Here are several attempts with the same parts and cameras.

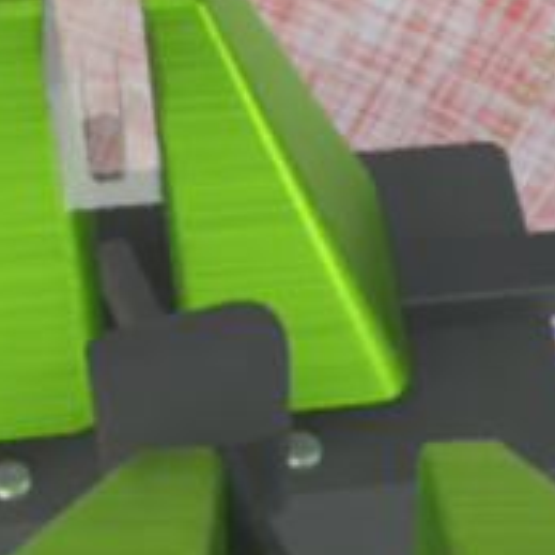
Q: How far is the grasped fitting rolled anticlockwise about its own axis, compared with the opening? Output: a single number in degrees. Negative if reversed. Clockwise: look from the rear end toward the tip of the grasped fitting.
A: 0
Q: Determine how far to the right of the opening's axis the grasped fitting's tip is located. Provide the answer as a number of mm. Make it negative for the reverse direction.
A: 0.2
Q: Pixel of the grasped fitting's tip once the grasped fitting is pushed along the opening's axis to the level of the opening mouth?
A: (109, 190)

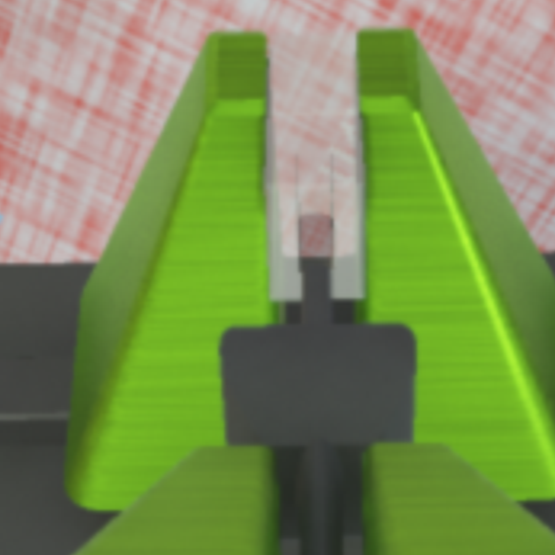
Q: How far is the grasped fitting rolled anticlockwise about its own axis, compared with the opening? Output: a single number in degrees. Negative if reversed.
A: 0
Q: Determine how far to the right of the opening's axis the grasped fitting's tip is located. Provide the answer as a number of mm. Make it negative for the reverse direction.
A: 0.0
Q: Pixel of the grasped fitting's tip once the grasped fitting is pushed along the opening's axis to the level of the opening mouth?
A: (316, 245)

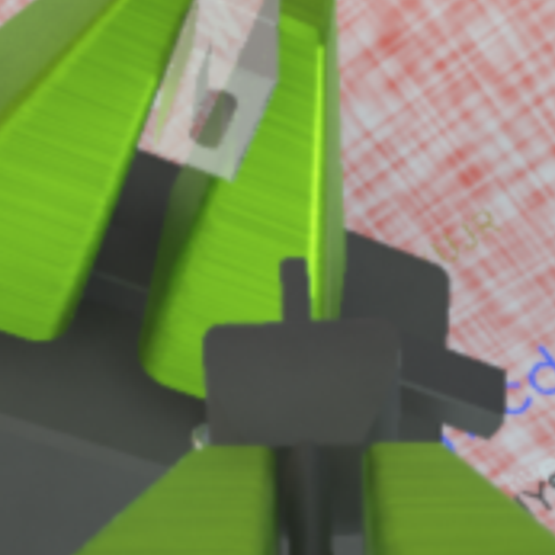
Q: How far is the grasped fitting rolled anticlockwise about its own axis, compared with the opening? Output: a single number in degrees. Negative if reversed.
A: 25
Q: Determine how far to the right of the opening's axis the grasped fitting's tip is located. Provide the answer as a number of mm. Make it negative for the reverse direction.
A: 8.2
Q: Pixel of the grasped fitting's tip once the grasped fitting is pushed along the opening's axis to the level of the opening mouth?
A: (295, 125)

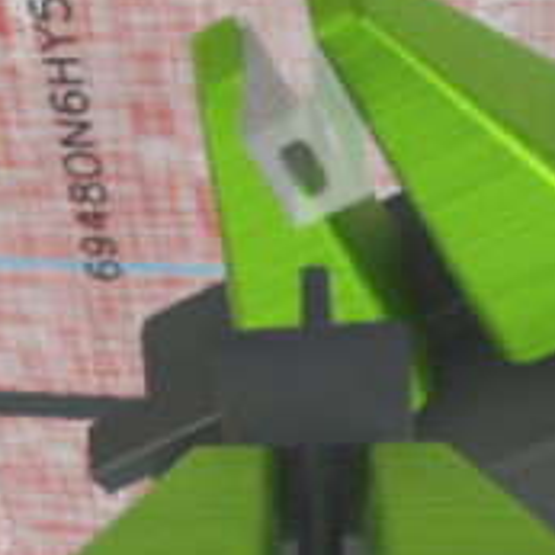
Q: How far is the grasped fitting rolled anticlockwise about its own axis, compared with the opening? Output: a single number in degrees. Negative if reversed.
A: -24
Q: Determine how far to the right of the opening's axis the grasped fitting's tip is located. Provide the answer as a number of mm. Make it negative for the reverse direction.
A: 0.8
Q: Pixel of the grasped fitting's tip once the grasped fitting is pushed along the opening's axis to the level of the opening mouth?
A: (311, 142)

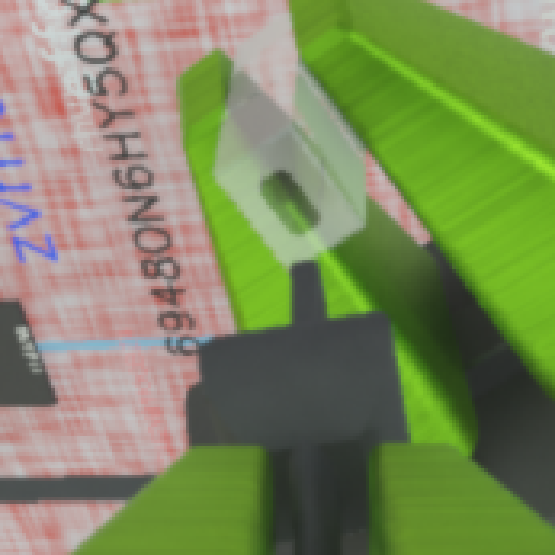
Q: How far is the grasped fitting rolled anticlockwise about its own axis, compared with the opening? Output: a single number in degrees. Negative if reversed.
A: -25
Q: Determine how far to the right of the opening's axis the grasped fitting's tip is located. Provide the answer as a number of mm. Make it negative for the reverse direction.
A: 2.2
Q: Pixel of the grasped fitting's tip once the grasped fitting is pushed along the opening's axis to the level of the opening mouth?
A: (312, 228)

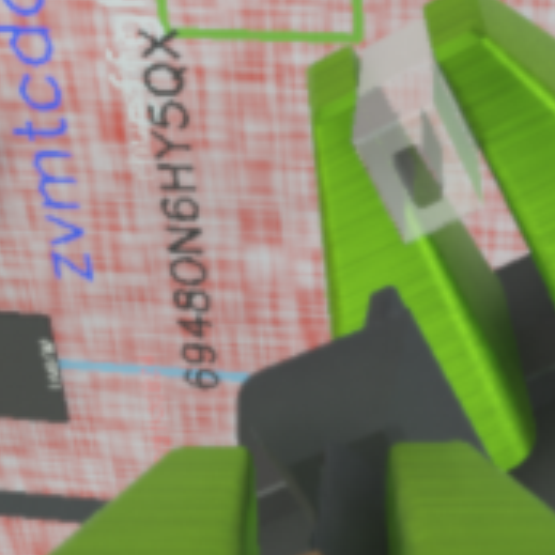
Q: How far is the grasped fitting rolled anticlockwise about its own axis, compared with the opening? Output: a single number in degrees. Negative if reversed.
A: 0
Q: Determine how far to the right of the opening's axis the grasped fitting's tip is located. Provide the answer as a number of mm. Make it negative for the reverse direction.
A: -1.8
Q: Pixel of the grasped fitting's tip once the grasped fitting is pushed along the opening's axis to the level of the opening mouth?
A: (398, 213)

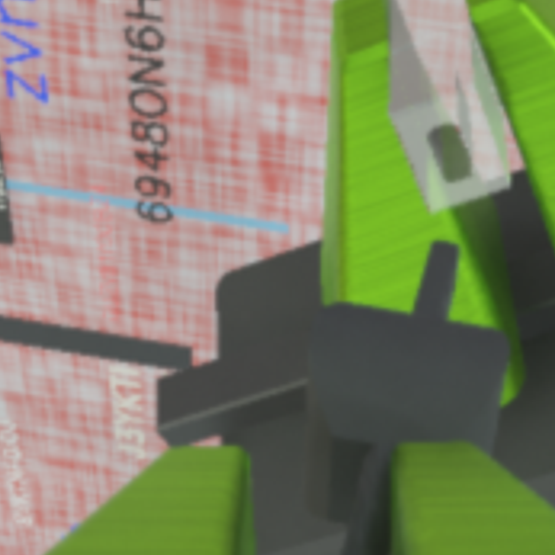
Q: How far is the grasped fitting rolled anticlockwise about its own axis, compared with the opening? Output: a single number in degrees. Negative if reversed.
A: -26
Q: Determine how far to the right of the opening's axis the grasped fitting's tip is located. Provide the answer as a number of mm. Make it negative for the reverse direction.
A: -1.1
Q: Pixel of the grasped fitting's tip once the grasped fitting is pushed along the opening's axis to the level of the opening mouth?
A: (437, 117)

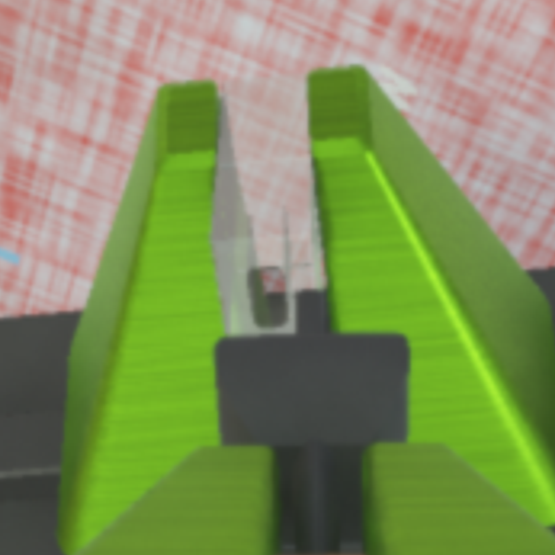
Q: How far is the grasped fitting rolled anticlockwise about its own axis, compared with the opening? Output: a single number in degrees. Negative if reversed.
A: -4
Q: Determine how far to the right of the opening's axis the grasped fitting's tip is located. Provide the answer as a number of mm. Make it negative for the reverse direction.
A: 3.6
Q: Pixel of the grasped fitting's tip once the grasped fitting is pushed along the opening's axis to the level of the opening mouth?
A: (309, 296)
